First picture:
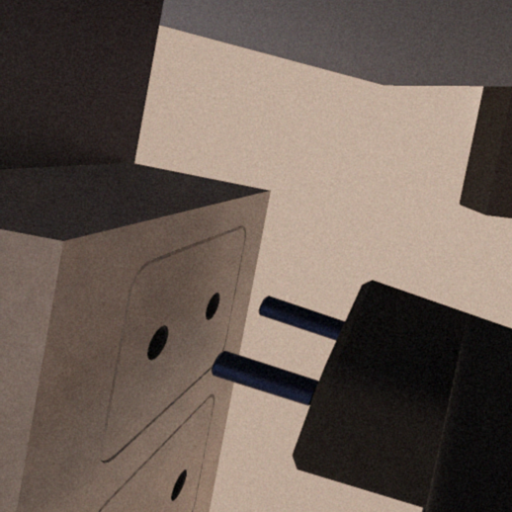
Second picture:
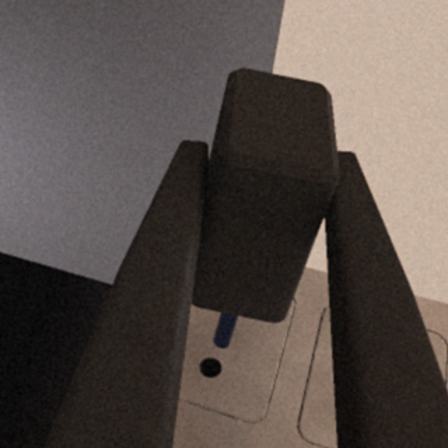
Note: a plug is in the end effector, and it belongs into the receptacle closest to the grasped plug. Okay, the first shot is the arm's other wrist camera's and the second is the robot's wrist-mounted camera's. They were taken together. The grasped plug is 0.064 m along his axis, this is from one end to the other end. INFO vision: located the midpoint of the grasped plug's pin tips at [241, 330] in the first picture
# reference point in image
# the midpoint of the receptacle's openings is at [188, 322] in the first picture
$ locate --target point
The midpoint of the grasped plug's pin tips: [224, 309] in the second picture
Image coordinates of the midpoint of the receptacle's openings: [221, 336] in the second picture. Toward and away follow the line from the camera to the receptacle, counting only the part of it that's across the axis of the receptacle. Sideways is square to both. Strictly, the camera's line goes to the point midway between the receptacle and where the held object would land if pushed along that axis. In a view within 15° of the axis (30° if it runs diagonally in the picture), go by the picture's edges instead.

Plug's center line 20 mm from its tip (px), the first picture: [339, 362]
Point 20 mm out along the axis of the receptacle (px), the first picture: [292, 341]
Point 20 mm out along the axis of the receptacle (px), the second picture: [223, 285]
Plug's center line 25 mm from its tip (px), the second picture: [243, 243]
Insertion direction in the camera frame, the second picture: [0.01, 0.84, 0.54]
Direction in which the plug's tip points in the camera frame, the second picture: [-0.15, 0.82, 0.55]
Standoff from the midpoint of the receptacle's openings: 9.8 mm
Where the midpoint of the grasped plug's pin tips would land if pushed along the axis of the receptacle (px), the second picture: [223, 333]
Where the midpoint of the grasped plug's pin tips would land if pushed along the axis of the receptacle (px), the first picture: [191, 321]
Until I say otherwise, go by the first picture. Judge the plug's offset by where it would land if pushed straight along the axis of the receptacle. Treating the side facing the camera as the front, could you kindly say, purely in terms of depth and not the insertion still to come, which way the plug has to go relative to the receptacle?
Toward the front
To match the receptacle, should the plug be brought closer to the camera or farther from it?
Closer
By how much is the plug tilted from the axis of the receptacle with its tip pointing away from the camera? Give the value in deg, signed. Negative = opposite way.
-6
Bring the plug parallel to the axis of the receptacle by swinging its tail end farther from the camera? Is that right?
No
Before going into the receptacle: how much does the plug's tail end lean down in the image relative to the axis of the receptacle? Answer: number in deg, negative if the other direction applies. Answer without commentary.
7
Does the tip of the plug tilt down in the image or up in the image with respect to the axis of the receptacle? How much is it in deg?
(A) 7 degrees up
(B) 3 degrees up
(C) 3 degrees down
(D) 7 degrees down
A
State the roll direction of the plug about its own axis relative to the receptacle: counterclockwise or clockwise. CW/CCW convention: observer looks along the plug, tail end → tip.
Counterclockwise
